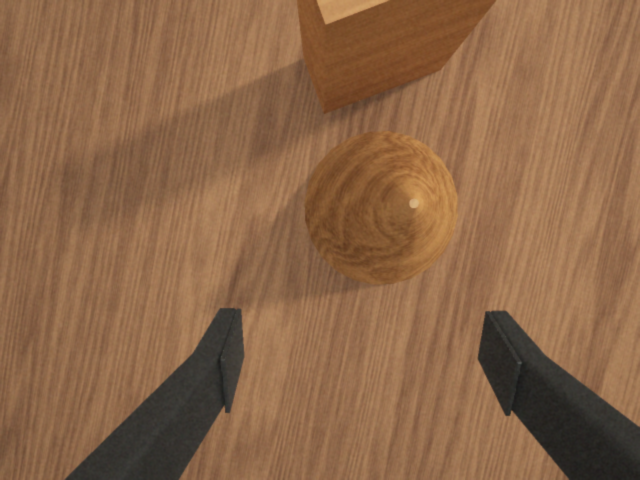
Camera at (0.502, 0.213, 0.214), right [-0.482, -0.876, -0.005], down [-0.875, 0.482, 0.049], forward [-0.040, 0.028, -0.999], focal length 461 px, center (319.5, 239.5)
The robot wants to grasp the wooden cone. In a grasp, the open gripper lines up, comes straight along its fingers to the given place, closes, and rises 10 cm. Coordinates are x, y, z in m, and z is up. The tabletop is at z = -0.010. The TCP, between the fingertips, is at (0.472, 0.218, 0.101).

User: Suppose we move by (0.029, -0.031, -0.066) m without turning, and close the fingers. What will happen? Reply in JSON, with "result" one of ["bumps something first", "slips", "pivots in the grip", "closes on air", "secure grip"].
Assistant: {"result": "secure grip"}

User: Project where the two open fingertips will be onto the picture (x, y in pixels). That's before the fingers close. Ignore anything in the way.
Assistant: (305, 188) and (458, 189)

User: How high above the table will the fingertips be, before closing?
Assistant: 0.045 m
